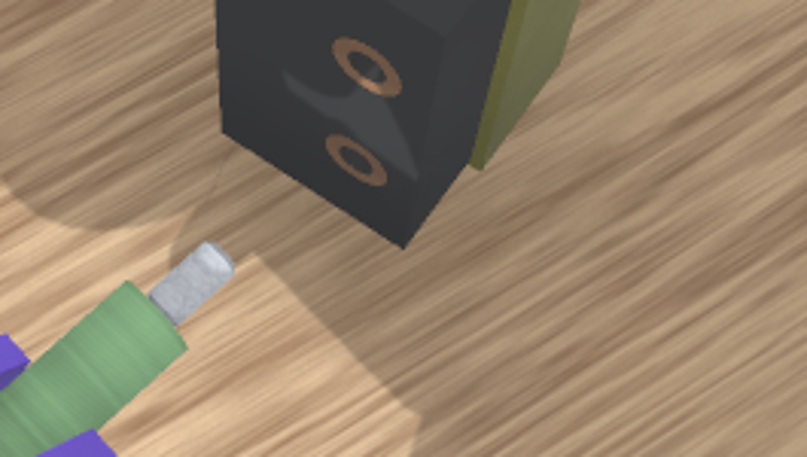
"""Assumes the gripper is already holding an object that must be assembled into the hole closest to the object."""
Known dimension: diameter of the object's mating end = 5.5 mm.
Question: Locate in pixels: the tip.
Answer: (224, 254)
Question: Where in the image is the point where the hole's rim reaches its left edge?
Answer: (348, 52)
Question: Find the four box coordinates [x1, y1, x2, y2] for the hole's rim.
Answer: [347, 50, 386, 83]
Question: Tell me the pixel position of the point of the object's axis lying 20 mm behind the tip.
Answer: (101, 364)
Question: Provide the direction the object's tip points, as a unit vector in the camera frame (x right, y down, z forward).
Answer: [0.73, -0.65, 0.19]
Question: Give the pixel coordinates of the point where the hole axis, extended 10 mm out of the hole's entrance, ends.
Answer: (323, 123)
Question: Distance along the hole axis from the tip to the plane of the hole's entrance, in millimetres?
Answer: 33 mm
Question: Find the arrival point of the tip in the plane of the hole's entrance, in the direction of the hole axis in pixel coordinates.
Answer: (374, 63)
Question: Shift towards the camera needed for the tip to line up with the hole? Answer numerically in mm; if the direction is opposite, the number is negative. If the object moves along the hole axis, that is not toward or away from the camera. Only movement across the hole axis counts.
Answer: -2
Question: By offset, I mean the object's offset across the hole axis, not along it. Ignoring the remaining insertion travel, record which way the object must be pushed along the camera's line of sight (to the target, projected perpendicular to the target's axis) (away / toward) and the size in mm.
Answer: Away, 2 mm
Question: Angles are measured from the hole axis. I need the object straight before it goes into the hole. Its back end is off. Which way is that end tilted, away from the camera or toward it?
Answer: Away from the camera.
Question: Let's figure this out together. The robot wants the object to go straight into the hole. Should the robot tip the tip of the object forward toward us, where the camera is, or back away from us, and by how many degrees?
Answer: Back away from us, 8 degrees.
